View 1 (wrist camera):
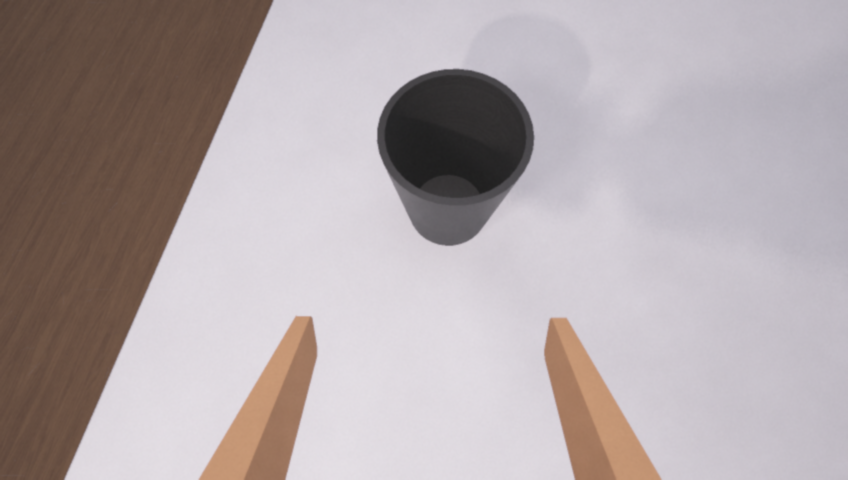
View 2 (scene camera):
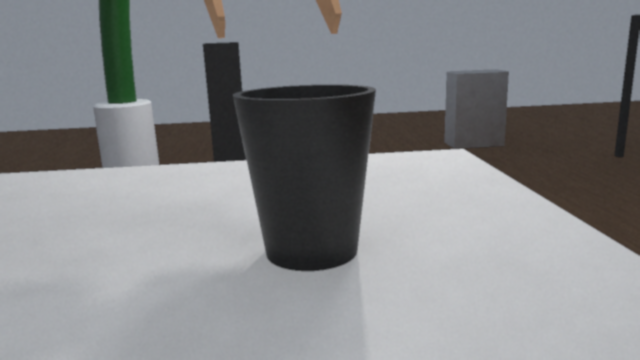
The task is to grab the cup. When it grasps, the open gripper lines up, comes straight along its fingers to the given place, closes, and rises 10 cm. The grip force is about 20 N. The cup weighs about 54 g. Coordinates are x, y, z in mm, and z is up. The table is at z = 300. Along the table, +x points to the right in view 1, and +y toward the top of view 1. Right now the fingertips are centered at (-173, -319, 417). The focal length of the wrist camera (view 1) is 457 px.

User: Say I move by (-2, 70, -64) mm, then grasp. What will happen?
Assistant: A finger hits the cup on the way in.

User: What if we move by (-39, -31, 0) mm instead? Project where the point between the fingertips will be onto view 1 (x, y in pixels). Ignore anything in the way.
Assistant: (297, 443)

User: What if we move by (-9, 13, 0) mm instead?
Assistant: (401, 293)

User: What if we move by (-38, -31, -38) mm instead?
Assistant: (327, 431)

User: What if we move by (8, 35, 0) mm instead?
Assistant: (454, 228)

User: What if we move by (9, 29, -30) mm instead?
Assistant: (452, 270)

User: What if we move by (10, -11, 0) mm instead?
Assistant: (463, 370)

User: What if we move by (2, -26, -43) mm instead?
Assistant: (436, 417)

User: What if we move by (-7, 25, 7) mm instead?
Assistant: (407, 250)
